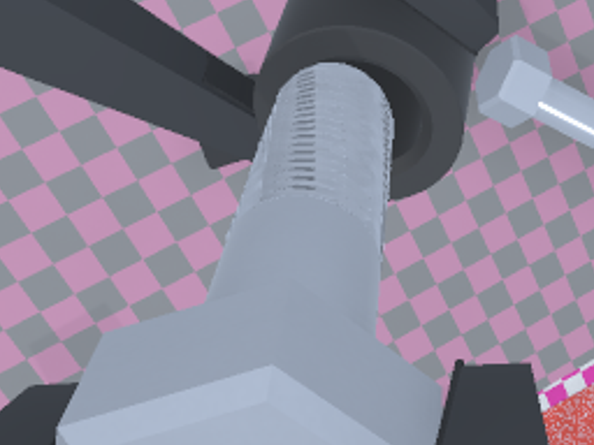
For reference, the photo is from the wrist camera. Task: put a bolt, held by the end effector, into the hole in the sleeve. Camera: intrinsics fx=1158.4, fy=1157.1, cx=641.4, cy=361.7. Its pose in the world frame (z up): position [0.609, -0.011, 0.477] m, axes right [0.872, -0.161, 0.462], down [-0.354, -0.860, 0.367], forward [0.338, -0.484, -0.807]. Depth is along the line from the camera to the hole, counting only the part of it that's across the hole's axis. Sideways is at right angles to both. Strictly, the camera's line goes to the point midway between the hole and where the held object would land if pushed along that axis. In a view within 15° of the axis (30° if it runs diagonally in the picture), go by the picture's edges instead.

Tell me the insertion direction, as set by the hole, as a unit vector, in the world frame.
[0.47, 0.28, -0.84]
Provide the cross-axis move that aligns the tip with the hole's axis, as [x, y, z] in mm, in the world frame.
[2.9, -2.8, 0.7]
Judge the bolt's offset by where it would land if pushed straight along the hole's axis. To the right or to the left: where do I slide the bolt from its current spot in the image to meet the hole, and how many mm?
To the right, 4.0 mm
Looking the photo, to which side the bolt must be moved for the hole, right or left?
Right
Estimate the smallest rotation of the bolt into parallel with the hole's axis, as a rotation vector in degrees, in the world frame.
[13, -10, 4]
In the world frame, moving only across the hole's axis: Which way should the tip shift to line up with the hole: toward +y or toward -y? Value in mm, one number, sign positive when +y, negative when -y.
-2.8
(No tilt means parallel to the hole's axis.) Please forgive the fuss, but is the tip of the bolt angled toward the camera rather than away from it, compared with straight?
No
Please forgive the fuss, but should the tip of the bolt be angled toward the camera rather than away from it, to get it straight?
Yes
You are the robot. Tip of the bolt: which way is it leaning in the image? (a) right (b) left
b
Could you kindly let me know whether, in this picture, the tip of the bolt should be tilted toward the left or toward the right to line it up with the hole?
The tip should be tilted toward the right.
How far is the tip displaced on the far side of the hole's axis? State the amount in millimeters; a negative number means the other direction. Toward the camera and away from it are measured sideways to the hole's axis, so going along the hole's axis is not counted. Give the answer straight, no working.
-0.9
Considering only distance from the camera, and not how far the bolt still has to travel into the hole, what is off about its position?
It is too close to the camera
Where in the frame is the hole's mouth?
(359, 120)
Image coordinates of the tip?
(334, 118)
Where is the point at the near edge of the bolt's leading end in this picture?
(348, 68)
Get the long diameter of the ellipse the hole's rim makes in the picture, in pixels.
127 px
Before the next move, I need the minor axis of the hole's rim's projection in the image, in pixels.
99 px
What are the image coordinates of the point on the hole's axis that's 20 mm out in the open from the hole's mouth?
(340, 190)
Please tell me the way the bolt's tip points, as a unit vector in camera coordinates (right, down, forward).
[-0.16, -0.50, 0.85]
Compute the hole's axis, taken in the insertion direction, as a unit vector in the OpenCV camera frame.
[-0.02, -0.71, 0.70]
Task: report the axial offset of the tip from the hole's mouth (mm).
2.7 mm
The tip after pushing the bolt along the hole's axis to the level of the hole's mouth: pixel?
(337, 109)
